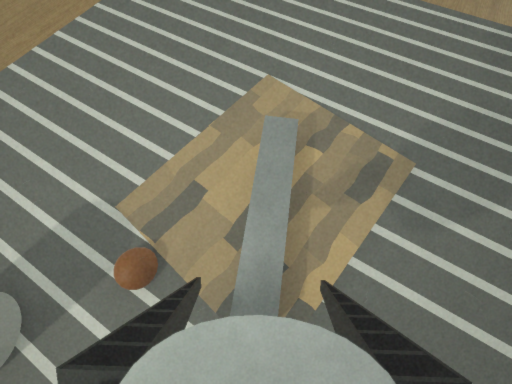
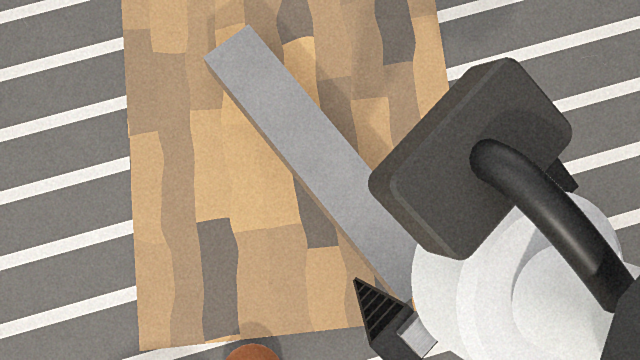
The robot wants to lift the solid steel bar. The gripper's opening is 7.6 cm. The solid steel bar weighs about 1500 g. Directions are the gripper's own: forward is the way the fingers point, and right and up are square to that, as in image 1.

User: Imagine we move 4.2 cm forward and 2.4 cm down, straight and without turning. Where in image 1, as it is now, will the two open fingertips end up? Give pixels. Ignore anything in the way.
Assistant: (215, 282) and (305, 284)

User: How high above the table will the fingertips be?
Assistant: 2.5 cm

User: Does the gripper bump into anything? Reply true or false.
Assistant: false

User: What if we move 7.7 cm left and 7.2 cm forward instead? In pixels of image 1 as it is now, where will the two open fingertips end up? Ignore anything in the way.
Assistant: (143, 240) and (220, 241)

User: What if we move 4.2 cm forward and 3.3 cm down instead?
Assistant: (215, 291) and (305, 293)

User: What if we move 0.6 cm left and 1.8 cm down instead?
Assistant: (192, 308) and (309, 311)
